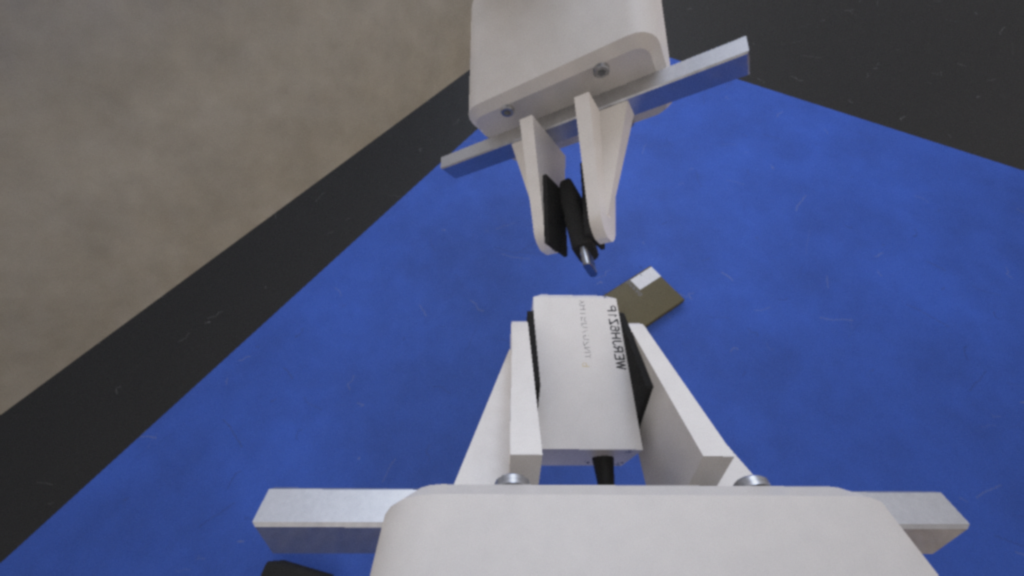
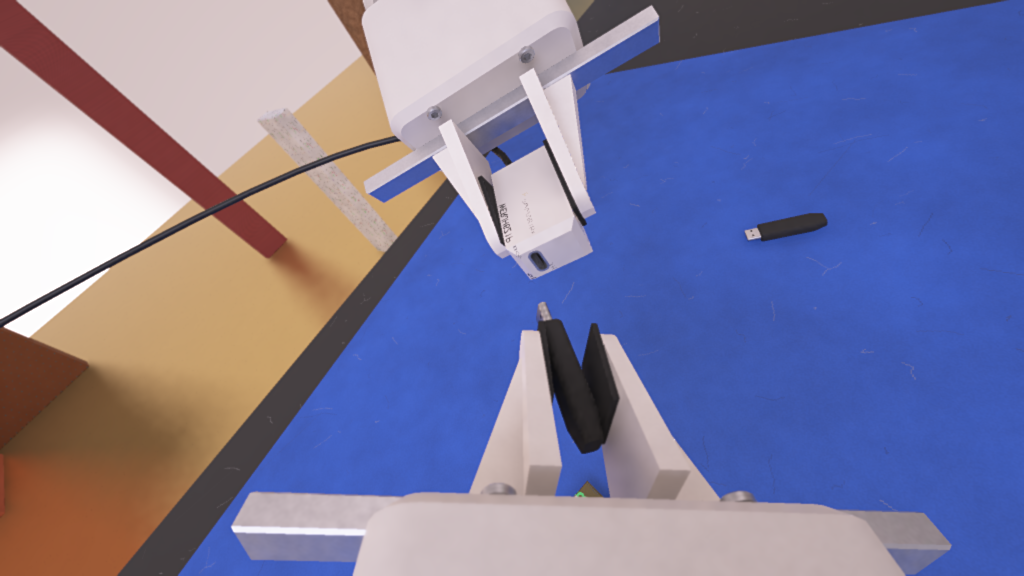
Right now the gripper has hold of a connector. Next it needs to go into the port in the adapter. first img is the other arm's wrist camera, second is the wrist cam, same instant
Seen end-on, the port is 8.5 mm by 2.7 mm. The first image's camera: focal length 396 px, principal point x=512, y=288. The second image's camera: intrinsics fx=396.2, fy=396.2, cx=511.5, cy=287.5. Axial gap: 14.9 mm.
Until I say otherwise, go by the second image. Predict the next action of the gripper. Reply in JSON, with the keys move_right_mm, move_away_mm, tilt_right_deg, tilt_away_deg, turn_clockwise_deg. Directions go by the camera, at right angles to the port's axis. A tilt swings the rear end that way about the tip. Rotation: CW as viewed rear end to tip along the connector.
{"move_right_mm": 3.1, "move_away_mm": -3.8, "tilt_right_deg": -6, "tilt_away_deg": 0, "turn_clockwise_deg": -31}
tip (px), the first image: x=590, y=270
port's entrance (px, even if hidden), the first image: x=584, y=307
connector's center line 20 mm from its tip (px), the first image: x=578, y=223
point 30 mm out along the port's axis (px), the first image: x=574, y=227
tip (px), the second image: x=540, y=310
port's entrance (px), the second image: x=539, y=261
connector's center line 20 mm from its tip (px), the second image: x=564, y=372
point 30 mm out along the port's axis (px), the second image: x=562, y=347
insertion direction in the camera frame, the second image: [-0.15, -0.76, 0.63]
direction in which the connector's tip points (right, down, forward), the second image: [-0.24, -0.73, 0.64]
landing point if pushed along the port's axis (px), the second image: x=531, y=271
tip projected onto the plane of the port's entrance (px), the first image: x=596, y=312
